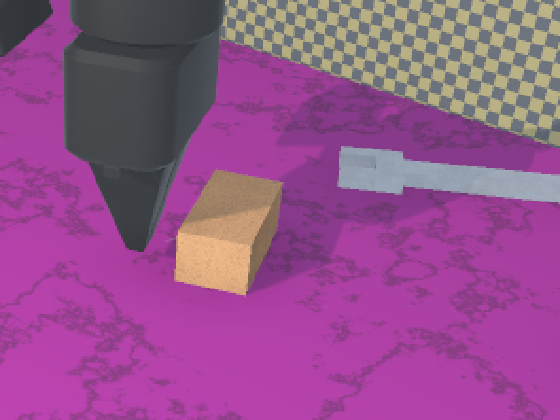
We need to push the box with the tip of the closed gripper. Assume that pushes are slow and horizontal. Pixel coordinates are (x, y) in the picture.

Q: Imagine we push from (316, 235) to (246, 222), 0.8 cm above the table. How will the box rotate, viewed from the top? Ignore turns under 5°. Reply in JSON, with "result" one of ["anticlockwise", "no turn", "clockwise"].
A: {"result": "anticlockwise"}
